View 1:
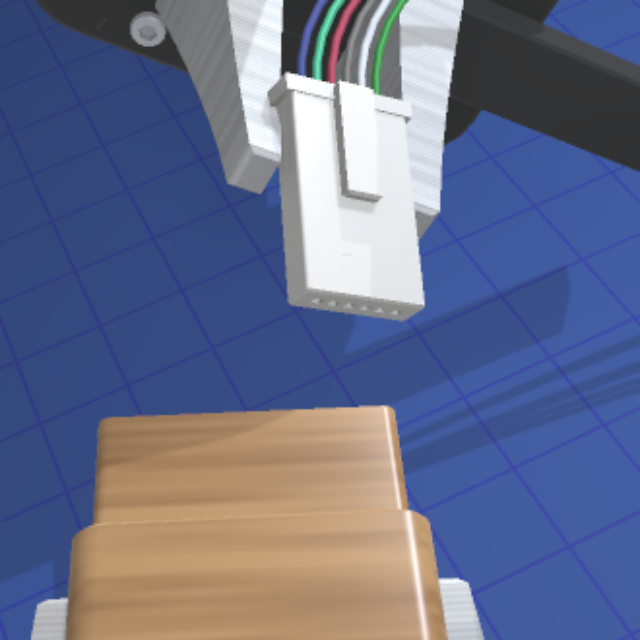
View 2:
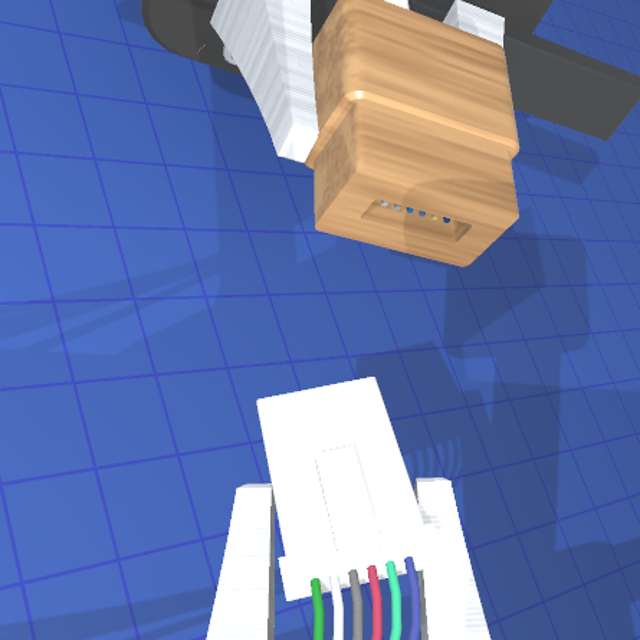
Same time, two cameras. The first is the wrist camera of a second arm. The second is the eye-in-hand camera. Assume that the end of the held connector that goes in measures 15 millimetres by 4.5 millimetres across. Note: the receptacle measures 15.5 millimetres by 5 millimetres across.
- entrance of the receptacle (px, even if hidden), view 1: [249, 464]
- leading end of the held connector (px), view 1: [357, 307]
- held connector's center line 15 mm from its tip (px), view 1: [346, 182]
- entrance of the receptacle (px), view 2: [417, 221]
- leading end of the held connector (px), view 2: [317, 398]
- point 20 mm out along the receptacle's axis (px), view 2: [427, 348]
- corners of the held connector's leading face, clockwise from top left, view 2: [255, 398], [374, 374], [376, 399], [260, 423]
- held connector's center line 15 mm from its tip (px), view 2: [341, 490]
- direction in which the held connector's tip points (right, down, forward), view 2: [-0.24, -0.62, 0.74]
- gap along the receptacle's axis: 26 mm
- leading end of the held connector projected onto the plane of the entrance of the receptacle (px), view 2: [315, 228]
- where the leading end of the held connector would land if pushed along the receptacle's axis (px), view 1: [382, 504]
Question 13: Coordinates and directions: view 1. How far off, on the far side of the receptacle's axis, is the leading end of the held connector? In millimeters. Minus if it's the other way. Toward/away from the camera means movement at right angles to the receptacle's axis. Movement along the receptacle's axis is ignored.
8
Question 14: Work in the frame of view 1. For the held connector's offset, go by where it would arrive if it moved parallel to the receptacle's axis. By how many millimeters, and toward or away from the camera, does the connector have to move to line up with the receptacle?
8 mm toward the camera.
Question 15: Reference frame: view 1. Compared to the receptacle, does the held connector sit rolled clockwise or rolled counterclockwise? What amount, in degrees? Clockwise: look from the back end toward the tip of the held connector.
27° counterclockwise
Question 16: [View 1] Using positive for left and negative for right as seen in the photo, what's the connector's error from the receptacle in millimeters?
-12 mm
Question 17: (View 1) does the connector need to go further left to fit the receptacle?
yes
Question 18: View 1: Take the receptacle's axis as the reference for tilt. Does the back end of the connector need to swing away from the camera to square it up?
Yes
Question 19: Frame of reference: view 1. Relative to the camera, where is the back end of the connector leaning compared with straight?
Toward the camera
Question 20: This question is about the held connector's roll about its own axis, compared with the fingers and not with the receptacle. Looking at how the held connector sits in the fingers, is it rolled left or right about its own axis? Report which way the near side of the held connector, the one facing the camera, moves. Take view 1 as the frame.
right
